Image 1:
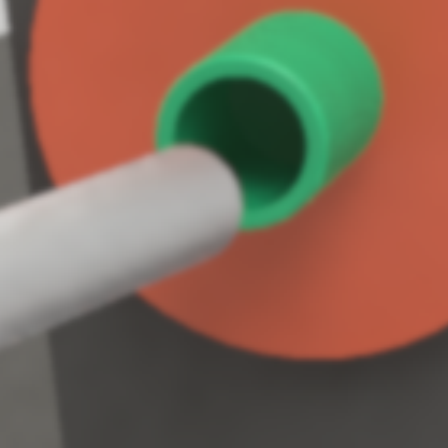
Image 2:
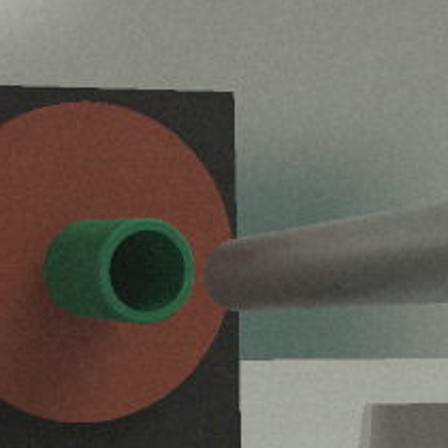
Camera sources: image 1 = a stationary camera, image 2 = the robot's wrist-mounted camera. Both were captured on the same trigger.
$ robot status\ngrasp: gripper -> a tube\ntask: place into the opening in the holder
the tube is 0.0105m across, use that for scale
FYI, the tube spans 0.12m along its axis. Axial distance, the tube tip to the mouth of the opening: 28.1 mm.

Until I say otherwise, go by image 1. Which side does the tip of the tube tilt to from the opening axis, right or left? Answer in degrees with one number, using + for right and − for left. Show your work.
Tip at (187, 204)
30 mm back along its center line: (51, 258)
If it were straight, that would be at (98, 277)
The difference has a component of 48.3 px left
At about 11.41 px/mm, that's 48.3 / 11.41 = 4.2 mm
Its tail end leans asin(4.2 / 30) = 8° that way, so its tip points right
Answer: 8

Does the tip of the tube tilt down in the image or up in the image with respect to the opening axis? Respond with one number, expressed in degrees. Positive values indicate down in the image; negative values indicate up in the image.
3

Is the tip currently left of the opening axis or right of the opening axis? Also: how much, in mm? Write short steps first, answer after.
Tip at (187, 204), opening at (239, 143)
Gap along the axis ≈ 28.1 mm
Pushed straight in, it lands at (260, 143)
Its miss has a component of 20.4 px right
Scale that way ≈ 10.19 px/mm
Offset = 20.4 / 10.19 = 2.0 mm
Answer: 2.0 mm right
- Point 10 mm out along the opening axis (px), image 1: (214, 164)
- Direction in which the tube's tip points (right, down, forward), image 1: [0.42, -0.05, 0.91]
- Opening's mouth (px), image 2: (147, 271)
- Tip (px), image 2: (238, 275)
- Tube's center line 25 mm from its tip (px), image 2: (302, 268)
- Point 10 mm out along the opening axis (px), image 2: (173, 272)
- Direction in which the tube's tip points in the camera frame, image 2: [-0.35, 0.08, 0.93]
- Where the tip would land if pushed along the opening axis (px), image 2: (159, 271)
